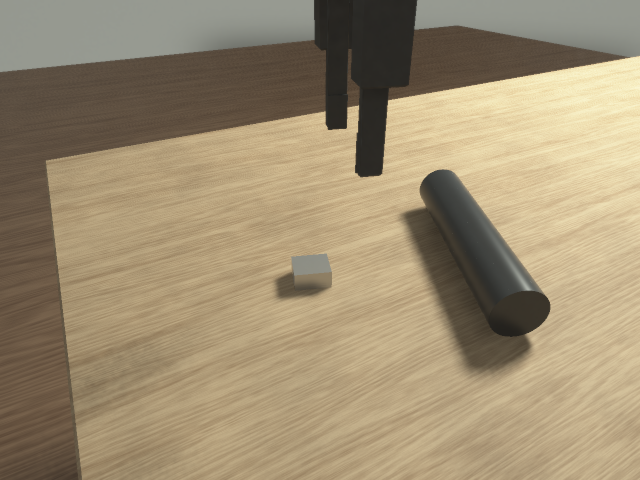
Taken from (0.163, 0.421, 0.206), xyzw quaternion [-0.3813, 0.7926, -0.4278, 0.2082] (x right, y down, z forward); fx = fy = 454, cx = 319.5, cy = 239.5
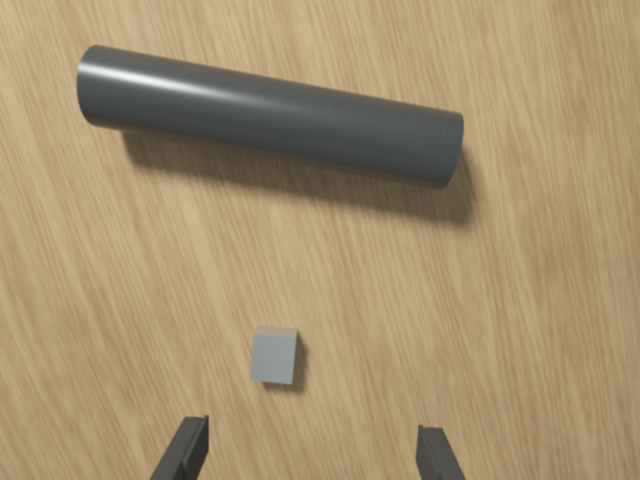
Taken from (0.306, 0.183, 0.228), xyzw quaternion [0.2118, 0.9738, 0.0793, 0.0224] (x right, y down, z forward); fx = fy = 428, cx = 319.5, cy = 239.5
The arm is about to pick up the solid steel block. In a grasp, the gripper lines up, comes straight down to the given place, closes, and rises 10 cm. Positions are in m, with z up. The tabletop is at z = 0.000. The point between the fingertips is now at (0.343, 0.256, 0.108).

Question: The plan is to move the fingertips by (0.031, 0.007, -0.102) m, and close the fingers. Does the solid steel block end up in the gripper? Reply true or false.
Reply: true

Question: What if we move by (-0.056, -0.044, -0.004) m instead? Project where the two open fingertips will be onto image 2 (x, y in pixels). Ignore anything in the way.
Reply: (315, 229) and (534, 238)

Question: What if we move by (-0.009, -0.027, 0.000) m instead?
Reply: (194, 344) and (409, 354)

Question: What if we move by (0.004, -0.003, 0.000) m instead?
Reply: (193, 431) and (400, 440)

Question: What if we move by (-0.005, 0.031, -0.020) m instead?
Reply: (274, 464) and (449, 472)

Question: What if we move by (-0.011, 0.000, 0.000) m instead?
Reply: (241, 419) and (449, 428)

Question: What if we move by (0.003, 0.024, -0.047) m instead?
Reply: (258, 414) and (408, 421)
